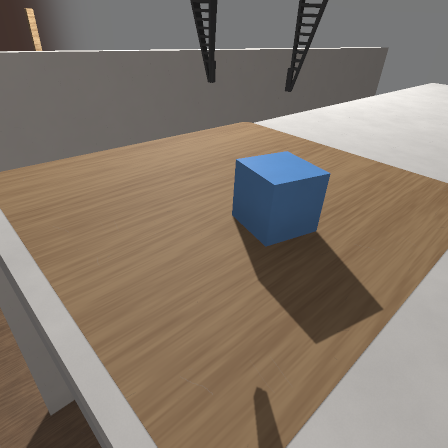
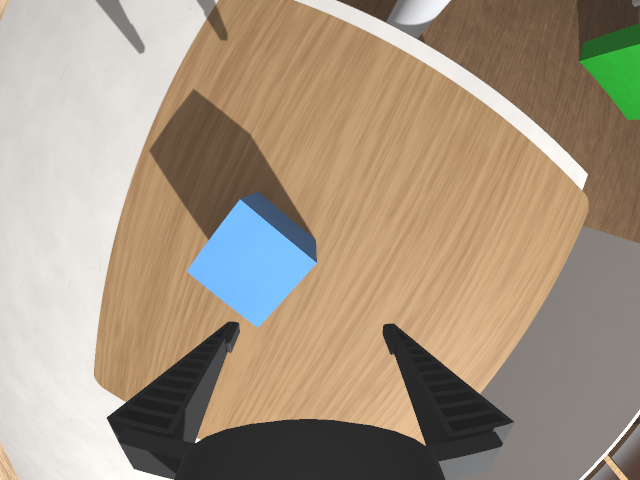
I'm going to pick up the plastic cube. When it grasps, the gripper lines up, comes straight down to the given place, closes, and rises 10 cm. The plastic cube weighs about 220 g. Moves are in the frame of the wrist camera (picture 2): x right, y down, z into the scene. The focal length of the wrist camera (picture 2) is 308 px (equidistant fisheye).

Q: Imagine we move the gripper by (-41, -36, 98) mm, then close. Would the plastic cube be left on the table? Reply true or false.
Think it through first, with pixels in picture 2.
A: Open fingertips: (220, 244) and (304, 246)
Their height above the table: 22 mm
Way in: a finger hits the plastic cube at (303, 258).
Answer: true

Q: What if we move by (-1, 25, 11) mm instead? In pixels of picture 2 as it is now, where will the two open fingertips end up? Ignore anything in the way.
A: (246, 367) and (374, 369)

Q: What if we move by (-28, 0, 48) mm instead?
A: (216, 304) and (321, 308)

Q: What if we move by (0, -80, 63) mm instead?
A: (263, 179) and (363, 181)

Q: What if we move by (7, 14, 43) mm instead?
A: (270, 329) and (379, 329)
